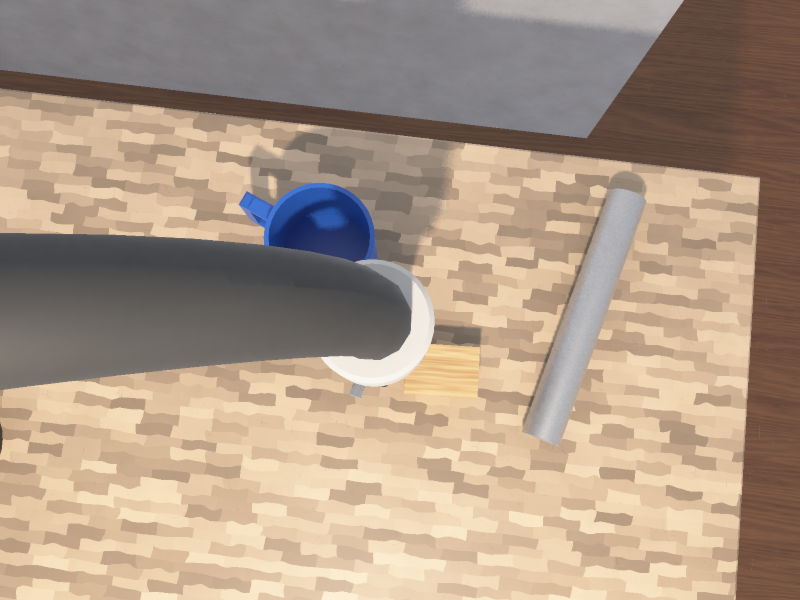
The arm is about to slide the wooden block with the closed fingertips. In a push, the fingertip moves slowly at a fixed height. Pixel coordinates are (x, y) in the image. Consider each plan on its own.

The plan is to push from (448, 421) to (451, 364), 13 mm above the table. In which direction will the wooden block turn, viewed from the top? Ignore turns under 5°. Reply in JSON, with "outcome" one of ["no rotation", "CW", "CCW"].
{"outcome": "CCW"}

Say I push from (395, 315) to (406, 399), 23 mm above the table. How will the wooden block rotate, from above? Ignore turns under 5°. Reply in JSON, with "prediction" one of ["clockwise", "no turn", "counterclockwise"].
{"prediction": "counterclockwise"}

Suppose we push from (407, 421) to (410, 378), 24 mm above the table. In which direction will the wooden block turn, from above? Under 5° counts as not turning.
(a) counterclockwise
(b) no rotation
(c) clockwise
c

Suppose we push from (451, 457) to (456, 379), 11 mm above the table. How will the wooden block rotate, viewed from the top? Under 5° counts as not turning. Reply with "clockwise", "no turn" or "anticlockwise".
anticlockwise
